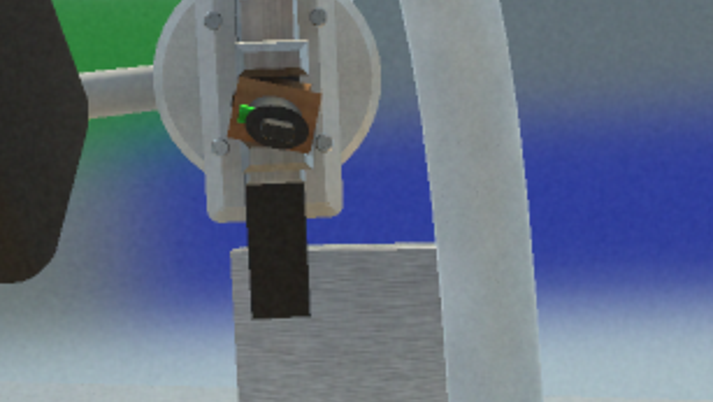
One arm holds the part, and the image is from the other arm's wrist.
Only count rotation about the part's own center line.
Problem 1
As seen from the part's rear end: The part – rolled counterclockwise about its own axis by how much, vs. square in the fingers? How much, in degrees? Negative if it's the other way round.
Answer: +14

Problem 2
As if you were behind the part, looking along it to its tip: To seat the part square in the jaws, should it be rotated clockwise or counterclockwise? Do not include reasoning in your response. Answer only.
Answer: Clockwise

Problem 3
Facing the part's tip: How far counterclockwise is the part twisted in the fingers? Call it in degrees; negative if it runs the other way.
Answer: -14

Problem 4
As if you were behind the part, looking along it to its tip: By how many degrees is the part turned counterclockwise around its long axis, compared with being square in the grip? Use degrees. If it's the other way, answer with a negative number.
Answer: +14
